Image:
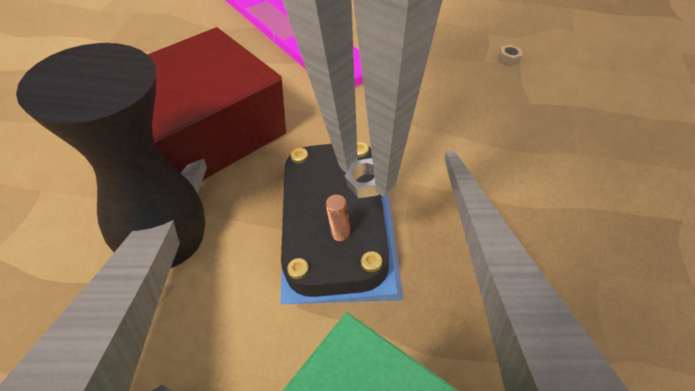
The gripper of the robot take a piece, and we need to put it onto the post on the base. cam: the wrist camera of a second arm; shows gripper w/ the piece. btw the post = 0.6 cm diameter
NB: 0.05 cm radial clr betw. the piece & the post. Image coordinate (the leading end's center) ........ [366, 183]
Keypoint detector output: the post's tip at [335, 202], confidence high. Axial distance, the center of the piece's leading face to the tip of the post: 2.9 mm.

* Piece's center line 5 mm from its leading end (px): [364, 172]
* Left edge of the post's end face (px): [325, 203]
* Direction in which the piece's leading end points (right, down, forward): [0.17, 0.58, 0.80]
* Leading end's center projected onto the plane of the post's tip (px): [367, 190]

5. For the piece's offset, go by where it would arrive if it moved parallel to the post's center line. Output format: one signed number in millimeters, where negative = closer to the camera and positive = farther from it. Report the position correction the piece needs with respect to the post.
-2.9

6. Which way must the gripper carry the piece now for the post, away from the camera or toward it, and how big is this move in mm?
Toward the camera, 2.9 mm.

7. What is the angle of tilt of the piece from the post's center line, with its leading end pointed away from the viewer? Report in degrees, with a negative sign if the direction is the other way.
3
